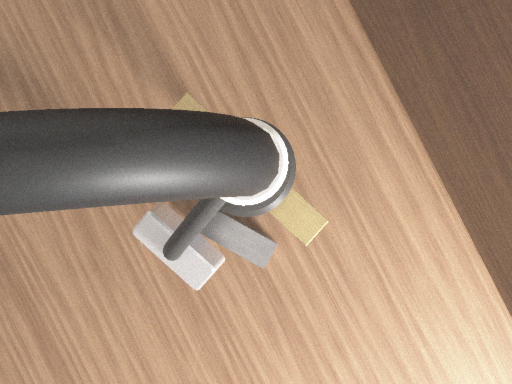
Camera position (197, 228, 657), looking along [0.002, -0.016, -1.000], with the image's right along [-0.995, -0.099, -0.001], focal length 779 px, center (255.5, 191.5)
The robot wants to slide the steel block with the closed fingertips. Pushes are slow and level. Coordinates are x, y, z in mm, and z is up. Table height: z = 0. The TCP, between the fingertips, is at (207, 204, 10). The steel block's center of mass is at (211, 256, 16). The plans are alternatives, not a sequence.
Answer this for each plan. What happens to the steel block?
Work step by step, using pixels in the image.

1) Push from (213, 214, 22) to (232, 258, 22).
Center of mass: (236, 236)
Path: (239, 184) to (210, 236)
Looking along the push, its line passes 19 mm right of the center of mass.
Pushing on the right turns it counterclockwise.
Answer: It slides, and turns counterclockwise by about 40° (seen from above).

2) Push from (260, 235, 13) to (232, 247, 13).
Center of mass: (236, 236)
Path: (180, 205) to (212, 223)
The line of the push goes through the center of mass.
That leaves almost no lever to turn it.
Answer: It slides along with almost no turn.

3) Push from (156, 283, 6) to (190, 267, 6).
Center of mass: (236, 236)
Path: (298, 274) to (260, 251)
The line of the push goes through the center of mass.
That leaves almost no lever to turn it.
Answer: It slides along with almost no turn.

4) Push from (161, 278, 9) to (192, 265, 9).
Center of mass: (236, 236)
Path: (294, 268) to (258, 248)
The line of the push goes through the center of mass.
That leaves almost no lever to turn it.
Answer: It slides along with almost no turn.

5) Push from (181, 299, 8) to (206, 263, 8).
Center of mass: (236, 236)
Path: (267, 291) to (242, 244)
The line of the push goes through the center of mass.
The fingertip meets that side 58° from head-on, so it slides along it, and the force ends up right of the center of mass.
That turns it counterclockwise.
Answer: It slides, and turns counterclockwise by about 15° (seen from above).

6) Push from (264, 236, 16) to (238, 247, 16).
Center of mass: (236, 236)
Path: (175, 205) to (204, 222)
Looking along the push, its line passes 2 mm right of the center of mass.
That leaves almost no lever to turn it.
Answer: It slides along with almost no turn.
